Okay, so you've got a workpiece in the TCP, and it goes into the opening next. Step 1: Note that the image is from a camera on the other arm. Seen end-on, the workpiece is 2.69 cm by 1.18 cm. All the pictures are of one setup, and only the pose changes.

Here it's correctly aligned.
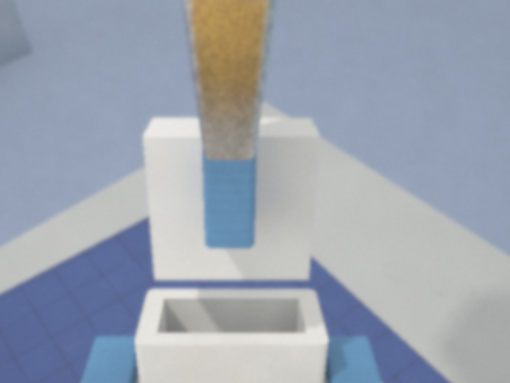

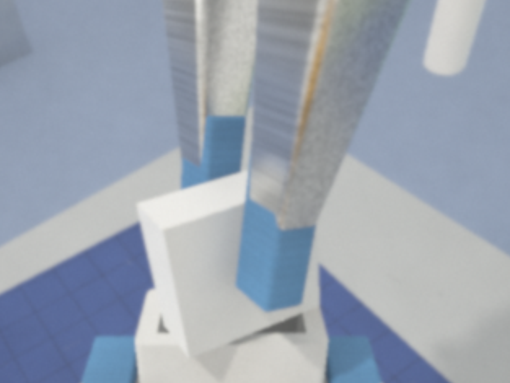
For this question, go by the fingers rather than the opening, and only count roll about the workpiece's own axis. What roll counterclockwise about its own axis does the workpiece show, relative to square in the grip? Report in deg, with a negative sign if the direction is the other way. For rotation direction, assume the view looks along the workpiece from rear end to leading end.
-2.7
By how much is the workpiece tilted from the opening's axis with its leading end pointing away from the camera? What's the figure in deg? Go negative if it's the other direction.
2.9
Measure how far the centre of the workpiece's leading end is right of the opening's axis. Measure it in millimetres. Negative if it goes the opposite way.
2.0
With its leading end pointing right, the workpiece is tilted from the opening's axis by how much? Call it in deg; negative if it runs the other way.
6.6
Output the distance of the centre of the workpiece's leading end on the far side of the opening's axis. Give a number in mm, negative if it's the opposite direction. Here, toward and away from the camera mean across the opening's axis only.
-3.4
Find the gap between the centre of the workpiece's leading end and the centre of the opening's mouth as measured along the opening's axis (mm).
1.9

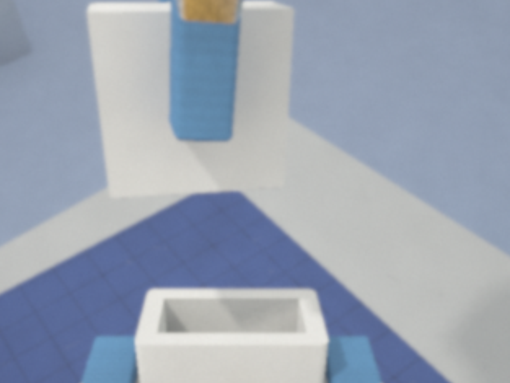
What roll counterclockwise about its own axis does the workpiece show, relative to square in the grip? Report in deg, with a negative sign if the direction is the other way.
0.0
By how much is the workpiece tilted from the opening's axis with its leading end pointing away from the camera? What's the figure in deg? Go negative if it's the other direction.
1.4
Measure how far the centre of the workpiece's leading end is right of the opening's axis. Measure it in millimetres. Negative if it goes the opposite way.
-6.2
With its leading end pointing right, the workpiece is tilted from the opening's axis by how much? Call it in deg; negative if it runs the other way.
-0.1
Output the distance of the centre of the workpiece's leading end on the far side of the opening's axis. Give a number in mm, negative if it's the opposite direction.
-3.4
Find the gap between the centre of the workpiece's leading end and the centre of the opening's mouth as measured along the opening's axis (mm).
28.2

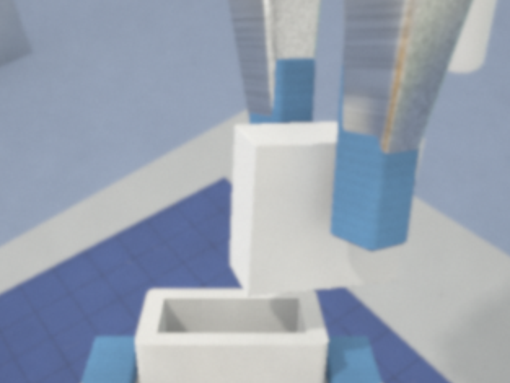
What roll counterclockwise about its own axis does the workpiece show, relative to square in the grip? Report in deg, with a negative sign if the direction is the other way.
-15.5
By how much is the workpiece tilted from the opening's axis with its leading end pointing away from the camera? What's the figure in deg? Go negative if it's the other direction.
-0.2
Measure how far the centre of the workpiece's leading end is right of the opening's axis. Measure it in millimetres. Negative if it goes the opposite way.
14.4
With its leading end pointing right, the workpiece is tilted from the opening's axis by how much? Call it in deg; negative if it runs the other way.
-1.8
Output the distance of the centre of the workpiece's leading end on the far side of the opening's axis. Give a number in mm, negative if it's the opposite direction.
-2.2
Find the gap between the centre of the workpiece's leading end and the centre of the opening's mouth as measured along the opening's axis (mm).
10.9

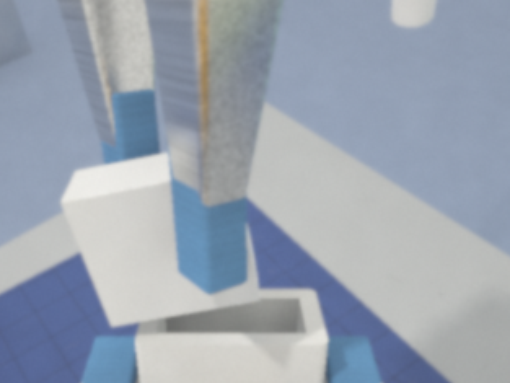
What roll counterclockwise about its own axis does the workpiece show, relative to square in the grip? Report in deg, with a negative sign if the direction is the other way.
-31.4
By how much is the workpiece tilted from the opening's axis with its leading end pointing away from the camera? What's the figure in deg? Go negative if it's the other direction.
4.8
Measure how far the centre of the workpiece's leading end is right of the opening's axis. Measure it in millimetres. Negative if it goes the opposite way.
-8.5
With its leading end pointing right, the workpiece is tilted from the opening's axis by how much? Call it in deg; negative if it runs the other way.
10.9
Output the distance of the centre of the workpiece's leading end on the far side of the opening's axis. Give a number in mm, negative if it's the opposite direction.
-2.2
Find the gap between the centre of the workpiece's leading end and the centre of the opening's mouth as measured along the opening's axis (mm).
5.9

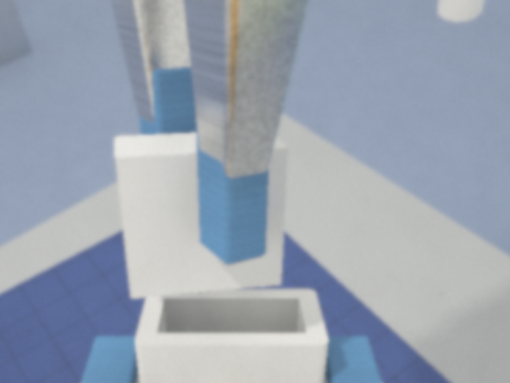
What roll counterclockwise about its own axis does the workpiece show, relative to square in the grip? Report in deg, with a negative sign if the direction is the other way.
-18.7
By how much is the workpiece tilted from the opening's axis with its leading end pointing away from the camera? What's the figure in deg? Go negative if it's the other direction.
0.0
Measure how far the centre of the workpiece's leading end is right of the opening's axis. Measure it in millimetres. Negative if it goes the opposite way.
-5.4
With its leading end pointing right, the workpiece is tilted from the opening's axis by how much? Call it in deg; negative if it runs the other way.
0.0
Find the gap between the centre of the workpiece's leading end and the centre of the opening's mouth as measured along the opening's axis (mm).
8.5

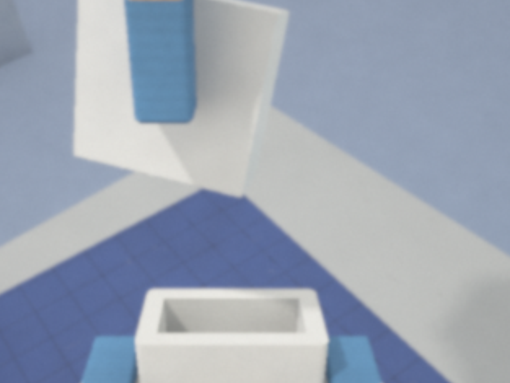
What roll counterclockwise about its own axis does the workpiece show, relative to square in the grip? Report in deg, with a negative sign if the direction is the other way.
-12.6
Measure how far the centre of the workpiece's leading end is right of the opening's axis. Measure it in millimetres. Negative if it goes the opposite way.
-10.3
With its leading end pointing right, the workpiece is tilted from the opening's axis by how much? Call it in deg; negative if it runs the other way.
-10.1
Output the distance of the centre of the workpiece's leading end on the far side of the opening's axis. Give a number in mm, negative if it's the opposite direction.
-2.6
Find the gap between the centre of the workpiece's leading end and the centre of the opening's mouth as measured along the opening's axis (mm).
30.2

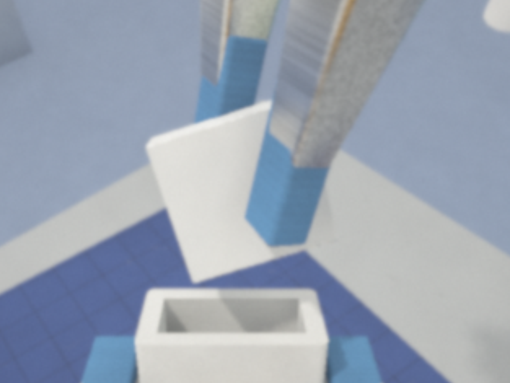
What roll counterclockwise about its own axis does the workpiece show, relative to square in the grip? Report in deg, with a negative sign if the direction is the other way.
-16.5
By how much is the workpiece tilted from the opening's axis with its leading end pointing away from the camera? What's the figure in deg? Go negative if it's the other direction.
-6.6
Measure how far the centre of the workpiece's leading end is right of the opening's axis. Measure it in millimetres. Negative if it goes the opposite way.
5.5
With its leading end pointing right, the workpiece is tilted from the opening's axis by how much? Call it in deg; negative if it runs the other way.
16.7
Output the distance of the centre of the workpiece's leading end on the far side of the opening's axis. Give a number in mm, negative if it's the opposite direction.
3.5
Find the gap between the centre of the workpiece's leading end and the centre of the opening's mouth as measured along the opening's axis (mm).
11.9
